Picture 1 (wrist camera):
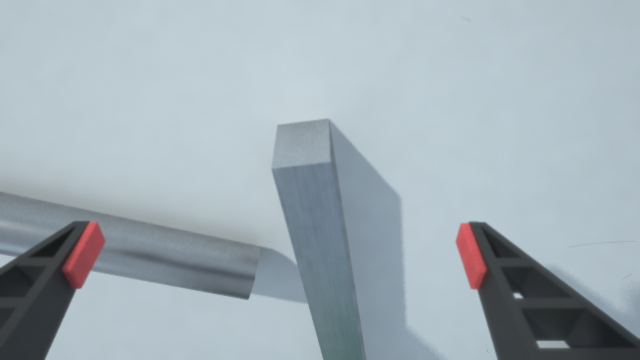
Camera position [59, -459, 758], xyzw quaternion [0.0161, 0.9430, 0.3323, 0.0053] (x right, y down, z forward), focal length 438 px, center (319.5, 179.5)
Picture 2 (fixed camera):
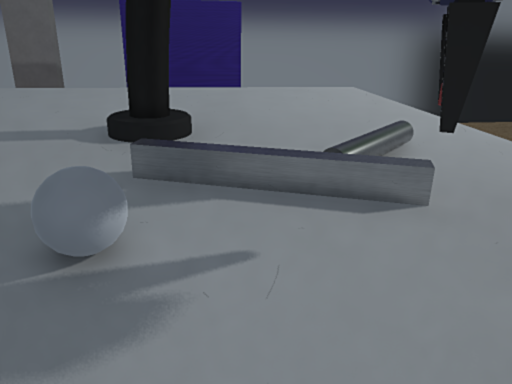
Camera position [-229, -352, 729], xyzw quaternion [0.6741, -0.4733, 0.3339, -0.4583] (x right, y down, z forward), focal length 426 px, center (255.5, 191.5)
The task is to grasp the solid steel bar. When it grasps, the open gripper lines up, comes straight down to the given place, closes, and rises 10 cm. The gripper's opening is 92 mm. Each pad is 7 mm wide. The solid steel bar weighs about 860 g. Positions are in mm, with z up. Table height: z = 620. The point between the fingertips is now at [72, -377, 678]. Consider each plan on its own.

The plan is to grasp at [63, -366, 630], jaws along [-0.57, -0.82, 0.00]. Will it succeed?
No.

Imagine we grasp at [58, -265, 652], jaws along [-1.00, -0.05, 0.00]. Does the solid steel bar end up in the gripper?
No.

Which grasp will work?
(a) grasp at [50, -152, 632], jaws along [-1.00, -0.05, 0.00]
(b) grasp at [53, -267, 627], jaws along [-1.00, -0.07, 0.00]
(b)

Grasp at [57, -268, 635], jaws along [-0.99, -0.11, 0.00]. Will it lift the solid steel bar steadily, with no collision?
Yes

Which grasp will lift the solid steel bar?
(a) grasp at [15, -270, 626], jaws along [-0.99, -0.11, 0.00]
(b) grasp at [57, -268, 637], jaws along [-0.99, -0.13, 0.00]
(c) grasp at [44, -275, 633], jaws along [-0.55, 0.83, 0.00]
(b)

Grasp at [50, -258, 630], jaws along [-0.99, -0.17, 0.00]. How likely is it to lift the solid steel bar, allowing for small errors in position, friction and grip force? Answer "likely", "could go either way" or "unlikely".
likely
